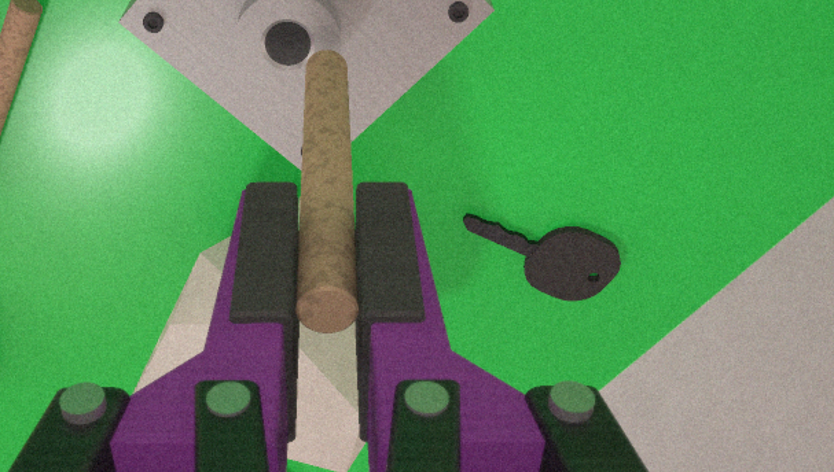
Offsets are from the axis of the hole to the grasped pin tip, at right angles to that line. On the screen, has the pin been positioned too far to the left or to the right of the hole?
It has been positioned too far to the right.
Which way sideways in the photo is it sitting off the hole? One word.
right
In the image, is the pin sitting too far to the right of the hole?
Yes
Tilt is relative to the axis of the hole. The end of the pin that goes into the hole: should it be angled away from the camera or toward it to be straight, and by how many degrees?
Away from the camera, 2°
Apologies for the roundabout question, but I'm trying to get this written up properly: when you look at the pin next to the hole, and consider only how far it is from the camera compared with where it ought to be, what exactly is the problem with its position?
It's too far from the camera
